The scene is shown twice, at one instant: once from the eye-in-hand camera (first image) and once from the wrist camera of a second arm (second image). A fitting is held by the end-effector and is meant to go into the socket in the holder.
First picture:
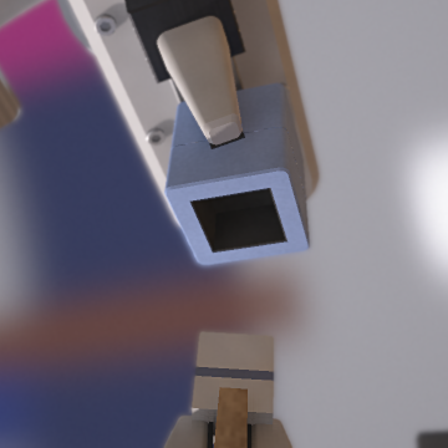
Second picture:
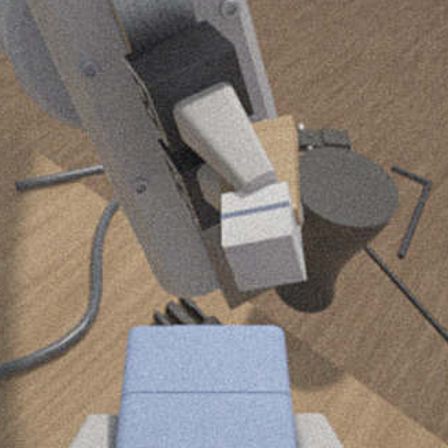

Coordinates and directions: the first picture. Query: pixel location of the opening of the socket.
(240, 222)

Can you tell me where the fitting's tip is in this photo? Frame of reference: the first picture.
(236, 351)

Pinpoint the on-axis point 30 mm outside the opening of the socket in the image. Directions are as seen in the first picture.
(236, 382)

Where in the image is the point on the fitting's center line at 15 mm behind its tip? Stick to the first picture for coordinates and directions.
(230, 445)

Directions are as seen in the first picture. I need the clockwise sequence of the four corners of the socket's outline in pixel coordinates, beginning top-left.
(191, 202), (269, 189), (285, 240), (213, 251)

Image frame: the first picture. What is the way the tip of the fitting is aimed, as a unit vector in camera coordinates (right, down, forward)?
[0.06, -0.68, 0.73]

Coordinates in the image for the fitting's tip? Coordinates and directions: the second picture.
(265, 264)

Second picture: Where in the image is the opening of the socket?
(206, 373)

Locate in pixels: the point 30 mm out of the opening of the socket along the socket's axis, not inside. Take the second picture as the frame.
(206, 231)

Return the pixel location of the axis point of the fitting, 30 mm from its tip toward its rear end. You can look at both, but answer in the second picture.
(257, 151)

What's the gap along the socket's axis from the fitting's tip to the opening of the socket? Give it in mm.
19.0 mm

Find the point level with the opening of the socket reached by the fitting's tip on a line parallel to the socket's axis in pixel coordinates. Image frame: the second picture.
(274, 360)

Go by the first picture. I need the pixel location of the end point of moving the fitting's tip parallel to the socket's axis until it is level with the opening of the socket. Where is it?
(238, 259)

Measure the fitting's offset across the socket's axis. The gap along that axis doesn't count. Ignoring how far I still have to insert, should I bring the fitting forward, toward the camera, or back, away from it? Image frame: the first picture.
I should bring it forward.

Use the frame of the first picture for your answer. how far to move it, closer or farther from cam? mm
closer, 10.3 mm

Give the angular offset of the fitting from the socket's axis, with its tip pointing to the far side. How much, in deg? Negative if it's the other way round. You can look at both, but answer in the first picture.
-1

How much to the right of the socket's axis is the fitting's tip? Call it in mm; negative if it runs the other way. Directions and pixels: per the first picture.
-0.2

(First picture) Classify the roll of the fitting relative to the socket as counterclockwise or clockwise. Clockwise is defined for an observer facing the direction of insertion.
clockwise

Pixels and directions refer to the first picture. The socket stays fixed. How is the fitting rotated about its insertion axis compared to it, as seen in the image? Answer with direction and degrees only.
clockwise 16 degrees

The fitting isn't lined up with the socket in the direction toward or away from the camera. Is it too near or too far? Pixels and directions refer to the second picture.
Too near

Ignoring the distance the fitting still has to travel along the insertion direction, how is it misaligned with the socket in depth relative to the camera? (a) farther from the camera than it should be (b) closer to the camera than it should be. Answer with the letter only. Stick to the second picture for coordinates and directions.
b
